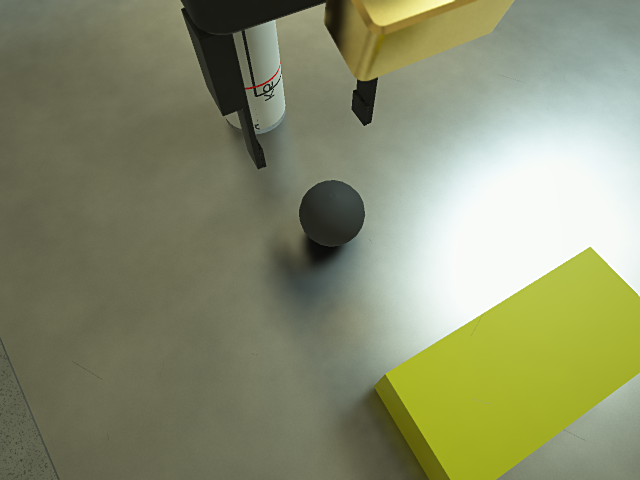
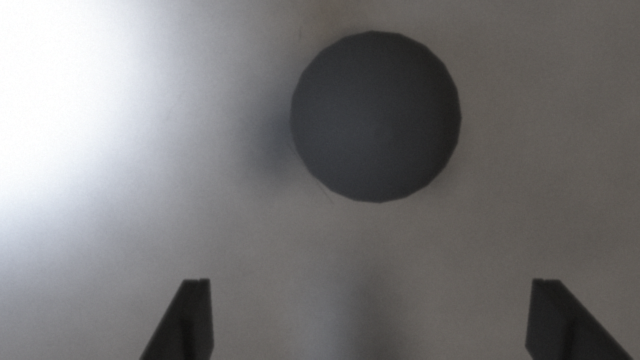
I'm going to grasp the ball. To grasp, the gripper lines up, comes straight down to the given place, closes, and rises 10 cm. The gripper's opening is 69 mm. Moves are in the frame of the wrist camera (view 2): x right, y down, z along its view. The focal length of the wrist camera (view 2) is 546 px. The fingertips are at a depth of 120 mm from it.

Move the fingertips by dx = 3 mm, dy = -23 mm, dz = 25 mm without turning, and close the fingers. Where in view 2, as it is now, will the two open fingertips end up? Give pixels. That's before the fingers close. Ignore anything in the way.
[244, 203] and [504, 202]

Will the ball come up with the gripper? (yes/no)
no
